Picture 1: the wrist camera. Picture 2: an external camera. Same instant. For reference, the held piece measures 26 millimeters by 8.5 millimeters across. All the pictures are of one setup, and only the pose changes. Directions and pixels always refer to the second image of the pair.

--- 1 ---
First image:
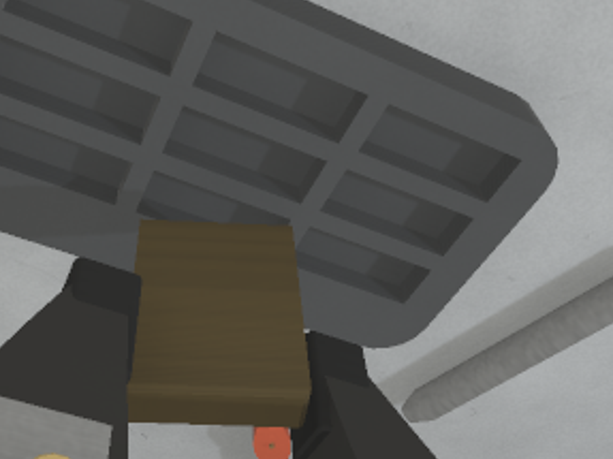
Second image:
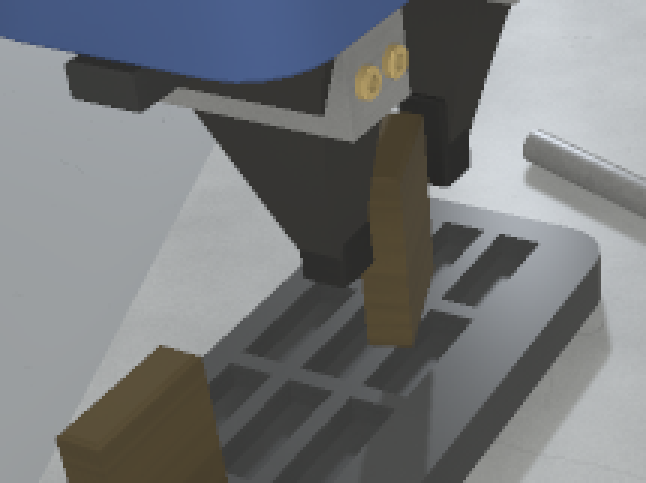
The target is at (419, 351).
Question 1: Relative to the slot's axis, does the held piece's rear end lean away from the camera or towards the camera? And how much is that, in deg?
0°

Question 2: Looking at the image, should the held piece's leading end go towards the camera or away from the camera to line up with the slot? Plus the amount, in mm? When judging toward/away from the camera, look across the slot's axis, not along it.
0.8 mm towards

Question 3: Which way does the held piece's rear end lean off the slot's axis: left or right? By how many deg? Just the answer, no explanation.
1° right
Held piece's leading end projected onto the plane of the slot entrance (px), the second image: (407, 350)
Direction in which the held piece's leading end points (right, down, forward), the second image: [0.00, 0.84, 0.54]

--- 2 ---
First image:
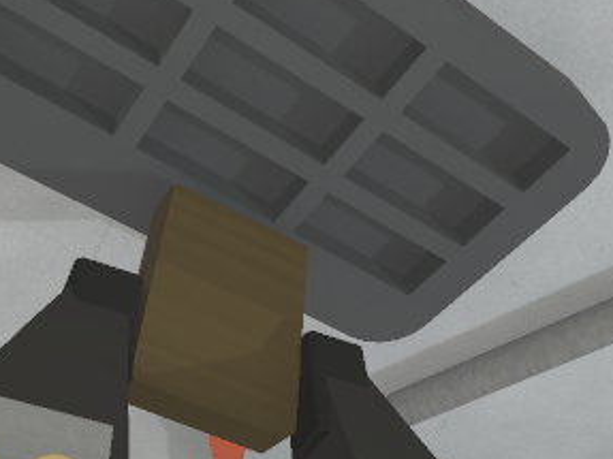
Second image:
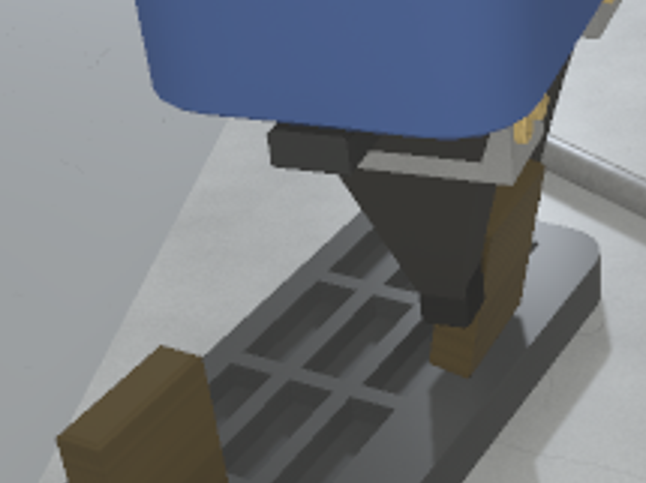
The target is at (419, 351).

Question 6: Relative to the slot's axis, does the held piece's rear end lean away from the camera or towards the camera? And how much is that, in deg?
7° towards

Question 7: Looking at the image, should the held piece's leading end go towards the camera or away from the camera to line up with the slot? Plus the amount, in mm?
1.6 mm towards

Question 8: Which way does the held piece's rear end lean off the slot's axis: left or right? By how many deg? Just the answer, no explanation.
10° right
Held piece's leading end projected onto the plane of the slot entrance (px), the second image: (476, 340)
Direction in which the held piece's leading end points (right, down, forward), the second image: [-0.16, 0.77, 0.62]

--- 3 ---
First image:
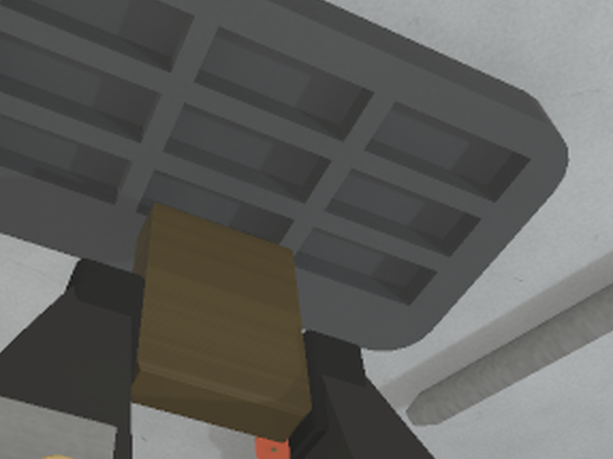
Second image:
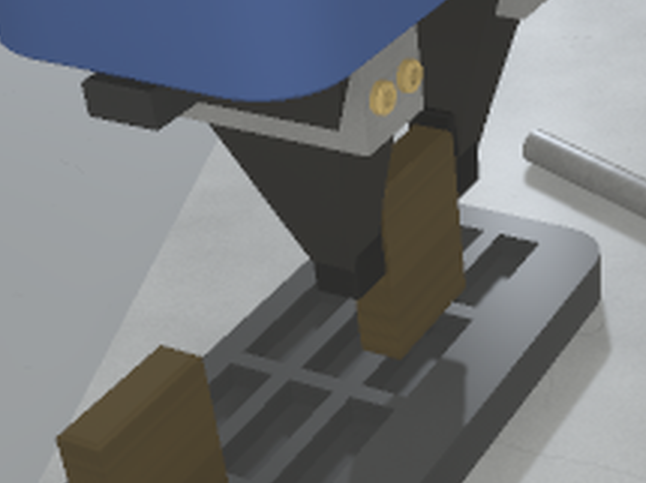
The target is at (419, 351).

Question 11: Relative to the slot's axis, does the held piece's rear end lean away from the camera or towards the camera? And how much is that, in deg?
0°

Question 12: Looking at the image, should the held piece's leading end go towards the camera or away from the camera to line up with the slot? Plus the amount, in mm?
0.0 mm

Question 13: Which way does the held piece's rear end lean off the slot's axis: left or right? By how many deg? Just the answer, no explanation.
0°
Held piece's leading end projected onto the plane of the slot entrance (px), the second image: (419, 351)
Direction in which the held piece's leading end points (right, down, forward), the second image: [0.03, 0.84, 0.54]

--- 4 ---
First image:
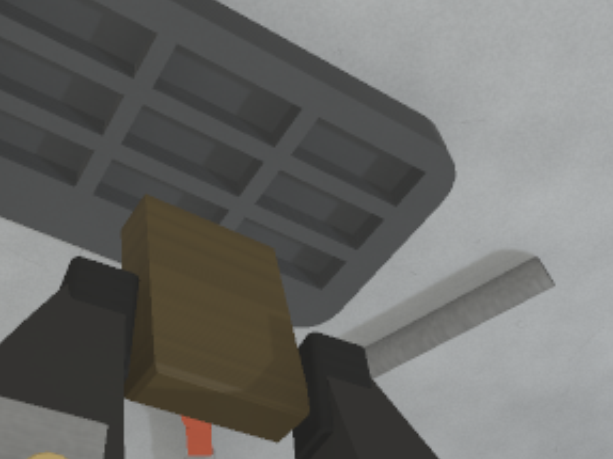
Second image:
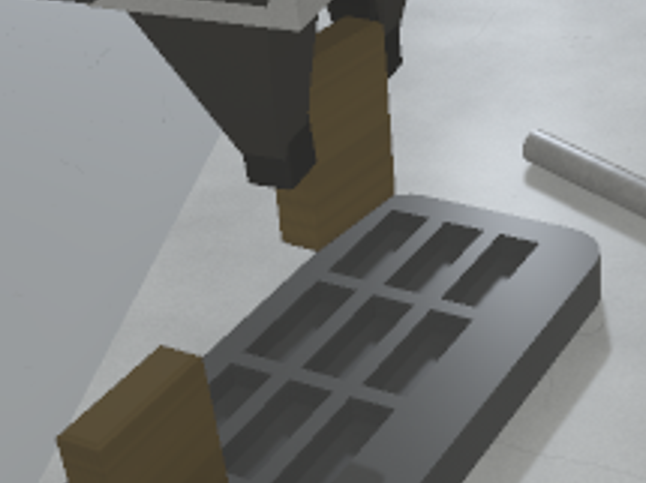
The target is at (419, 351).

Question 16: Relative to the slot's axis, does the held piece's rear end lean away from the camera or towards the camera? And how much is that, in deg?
3° away

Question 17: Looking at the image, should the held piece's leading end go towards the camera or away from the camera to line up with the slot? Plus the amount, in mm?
8.6 mm towards

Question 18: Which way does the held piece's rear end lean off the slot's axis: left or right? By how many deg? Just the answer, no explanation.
2° right
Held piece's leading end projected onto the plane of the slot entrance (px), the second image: (356, 334)
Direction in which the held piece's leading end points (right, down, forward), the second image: [0.01, 0.87, 0.49]

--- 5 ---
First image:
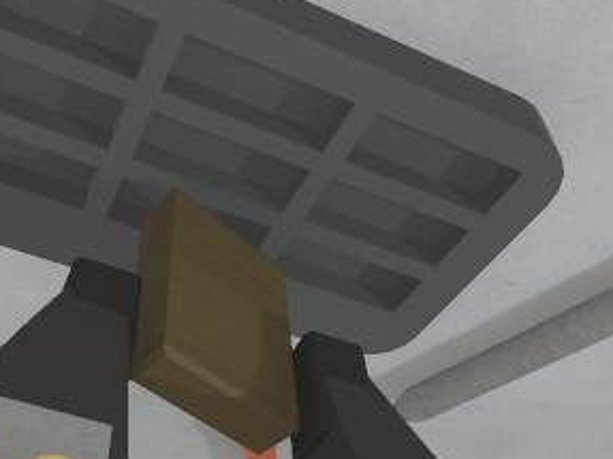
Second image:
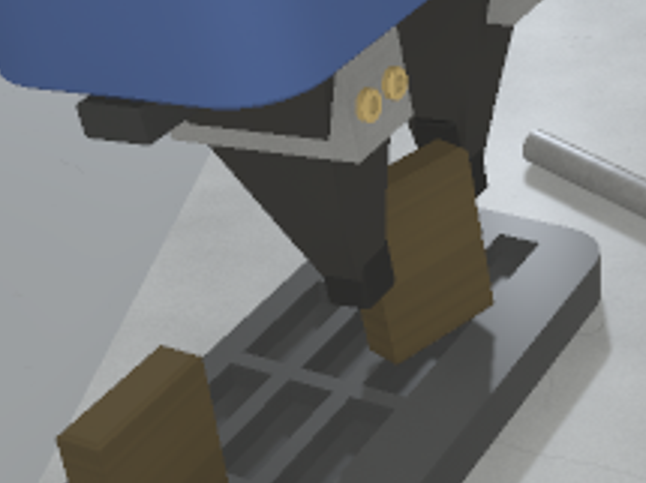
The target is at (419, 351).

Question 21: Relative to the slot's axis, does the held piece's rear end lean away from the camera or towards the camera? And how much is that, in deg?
2° away

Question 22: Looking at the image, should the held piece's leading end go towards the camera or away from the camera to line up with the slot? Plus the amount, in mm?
4.2 mm towards

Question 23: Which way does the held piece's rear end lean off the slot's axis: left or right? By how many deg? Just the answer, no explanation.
5° left
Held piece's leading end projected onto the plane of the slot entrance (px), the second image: (434, 337)
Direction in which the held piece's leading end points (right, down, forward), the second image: [0.12, 0.85, 0.51]

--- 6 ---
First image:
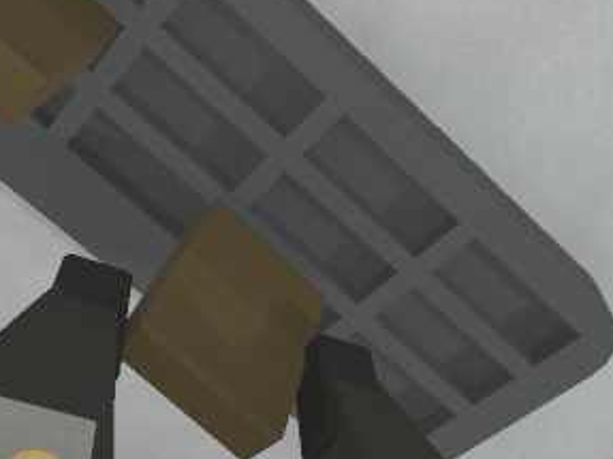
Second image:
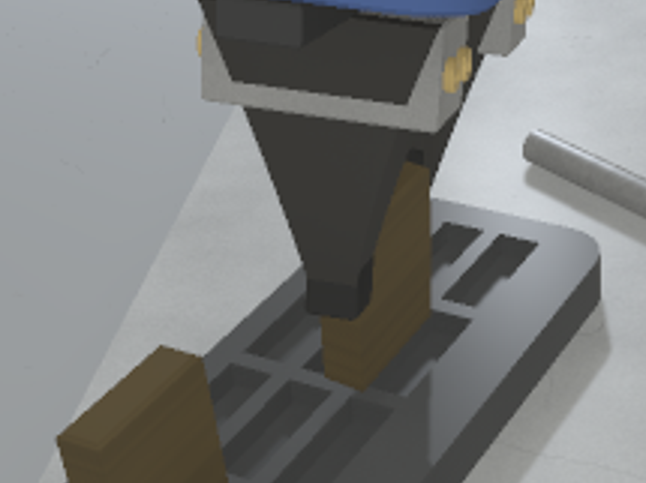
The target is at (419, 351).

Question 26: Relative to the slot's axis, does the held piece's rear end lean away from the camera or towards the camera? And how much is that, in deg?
6° towards

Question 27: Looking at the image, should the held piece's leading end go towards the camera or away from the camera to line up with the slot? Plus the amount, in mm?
2.7 mm away

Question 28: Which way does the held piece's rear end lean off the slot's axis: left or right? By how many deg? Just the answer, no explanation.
4° right
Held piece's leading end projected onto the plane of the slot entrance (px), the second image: (381, 364)
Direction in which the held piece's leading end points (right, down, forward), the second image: [-0.05, 0.79, 0.61]
